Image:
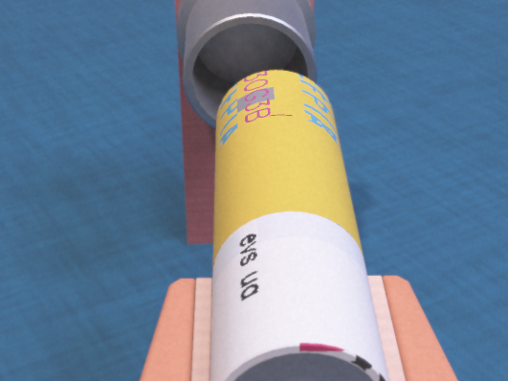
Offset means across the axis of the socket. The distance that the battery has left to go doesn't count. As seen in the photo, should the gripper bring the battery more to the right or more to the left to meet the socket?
It should bring it more to the left.

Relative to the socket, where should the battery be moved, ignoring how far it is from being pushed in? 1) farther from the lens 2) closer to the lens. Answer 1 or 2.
2

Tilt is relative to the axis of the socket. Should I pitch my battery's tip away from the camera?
Yes.

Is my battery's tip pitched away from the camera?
No.

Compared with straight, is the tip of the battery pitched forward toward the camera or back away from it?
The tip is pitched forward toward the camera.
